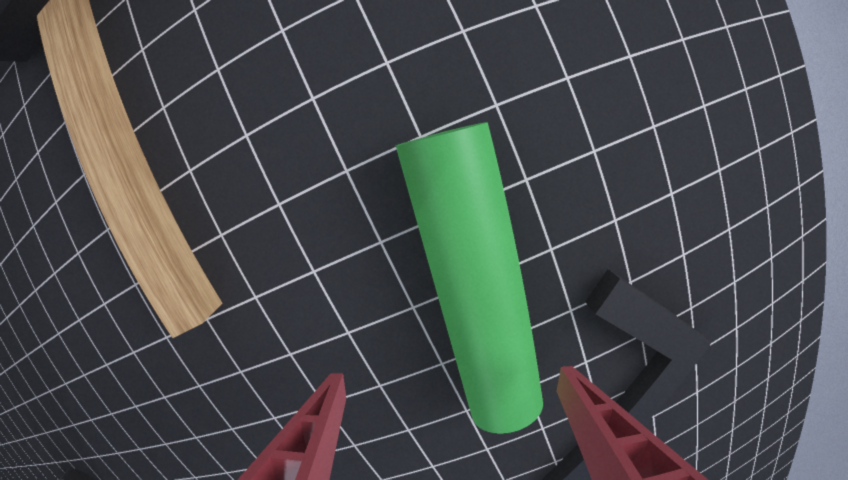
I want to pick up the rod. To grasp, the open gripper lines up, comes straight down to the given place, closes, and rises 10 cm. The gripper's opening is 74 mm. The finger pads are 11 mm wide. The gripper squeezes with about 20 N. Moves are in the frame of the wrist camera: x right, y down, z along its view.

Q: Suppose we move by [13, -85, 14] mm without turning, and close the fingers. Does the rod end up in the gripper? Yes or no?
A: Yes
